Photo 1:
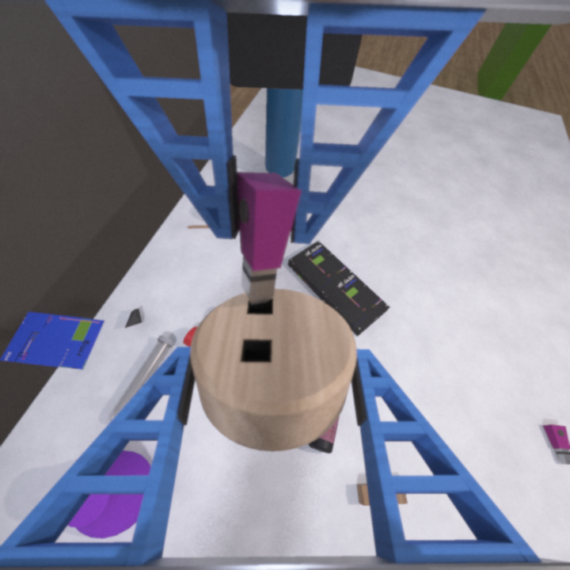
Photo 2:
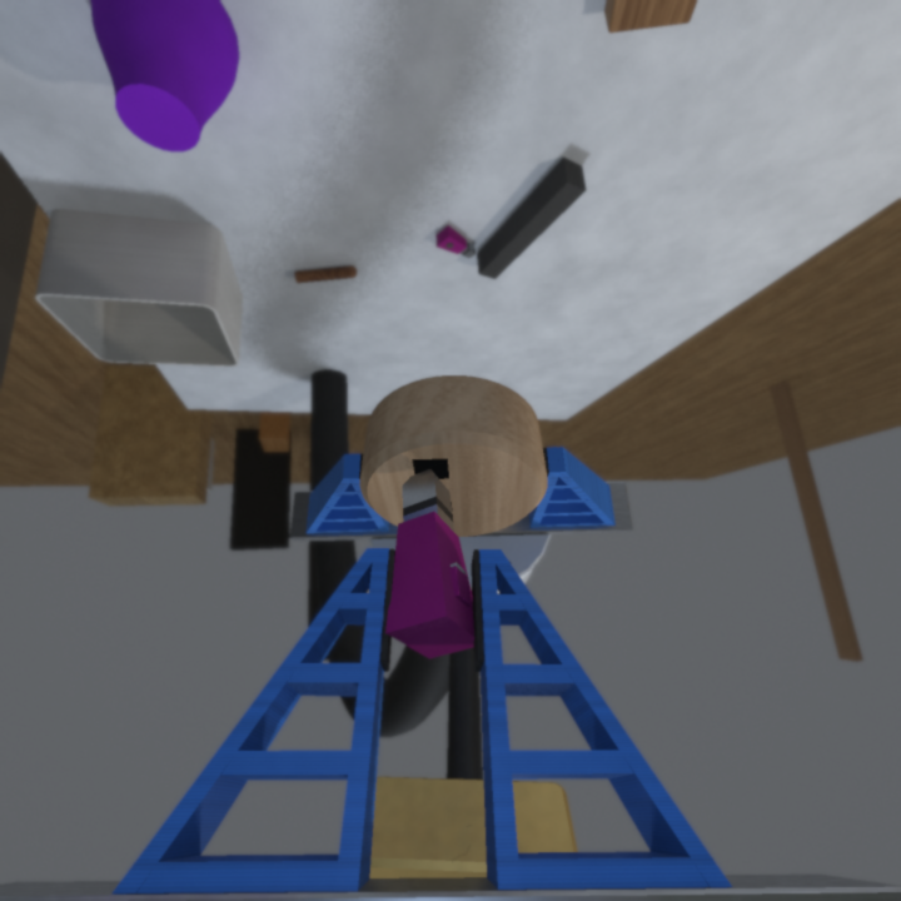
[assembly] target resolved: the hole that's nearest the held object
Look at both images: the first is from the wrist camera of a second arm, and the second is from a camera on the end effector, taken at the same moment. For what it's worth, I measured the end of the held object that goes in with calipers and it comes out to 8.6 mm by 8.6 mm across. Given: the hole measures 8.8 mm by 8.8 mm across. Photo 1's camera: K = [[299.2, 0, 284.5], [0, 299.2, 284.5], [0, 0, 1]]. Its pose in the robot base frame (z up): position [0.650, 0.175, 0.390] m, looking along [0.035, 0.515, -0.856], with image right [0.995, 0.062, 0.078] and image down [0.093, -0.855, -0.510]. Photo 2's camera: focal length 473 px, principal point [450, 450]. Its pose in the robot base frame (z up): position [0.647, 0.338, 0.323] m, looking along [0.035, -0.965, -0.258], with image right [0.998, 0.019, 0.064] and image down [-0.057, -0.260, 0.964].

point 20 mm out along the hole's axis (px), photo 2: [429, 541]
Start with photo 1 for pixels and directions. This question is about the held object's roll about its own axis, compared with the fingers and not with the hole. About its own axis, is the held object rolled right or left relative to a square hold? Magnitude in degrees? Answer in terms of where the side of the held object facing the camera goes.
right, 28 degrees
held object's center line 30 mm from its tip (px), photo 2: [433, 592]
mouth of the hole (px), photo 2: [431, 469]
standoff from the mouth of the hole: 3.0 mm
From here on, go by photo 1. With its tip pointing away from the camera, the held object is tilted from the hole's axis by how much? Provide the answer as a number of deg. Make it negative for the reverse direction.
-3
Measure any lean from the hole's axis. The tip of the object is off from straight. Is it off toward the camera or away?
toward
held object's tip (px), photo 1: [256, 298]
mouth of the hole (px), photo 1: [260, 306]
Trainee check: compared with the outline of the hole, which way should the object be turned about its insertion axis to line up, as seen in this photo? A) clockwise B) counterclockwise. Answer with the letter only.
A
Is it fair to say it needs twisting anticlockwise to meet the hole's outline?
No
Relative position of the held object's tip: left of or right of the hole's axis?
left
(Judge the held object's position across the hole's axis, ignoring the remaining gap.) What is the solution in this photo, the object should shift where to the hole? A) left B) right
B
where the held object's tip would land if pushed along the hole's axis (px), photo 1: [256, 305]
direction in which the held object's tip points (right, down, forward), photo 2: [-0.09, -0.74, 0.66]
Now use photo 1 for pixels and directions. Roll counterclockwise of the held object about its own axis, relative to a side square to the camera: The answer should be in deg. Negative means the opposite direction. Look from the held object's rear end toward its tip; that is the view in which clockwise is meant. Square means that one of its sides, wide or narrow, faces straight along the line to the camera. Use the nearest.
22
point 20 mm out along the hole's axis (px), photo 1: [259, 256]
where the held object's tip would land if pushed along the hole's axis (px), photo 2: [426, 468]
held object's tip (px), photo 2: [425, 478]
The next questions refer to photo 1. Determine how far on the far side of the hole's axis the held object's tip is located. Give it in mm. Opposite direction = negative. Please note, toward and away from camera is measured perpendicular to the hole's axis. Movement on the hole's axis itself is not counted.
0.4
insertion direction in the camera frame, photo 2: [0.00, -0.79, 0.61]
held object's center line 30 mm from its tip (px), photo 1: [264, 214]
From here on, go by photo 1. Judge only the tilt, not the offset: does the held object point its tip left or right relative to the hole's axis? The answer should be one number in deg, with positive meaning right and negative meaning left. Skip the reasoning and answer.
-5
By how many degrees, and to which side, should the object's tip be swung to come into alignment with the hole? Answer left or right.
5 degrees, right
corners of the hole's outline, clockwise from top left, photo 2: [411, 459], [447, 458], [449, 478], [415, 479]
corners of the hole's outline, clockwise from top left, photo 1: [248, 297], [273, 298], [272, 314], [246, 314]
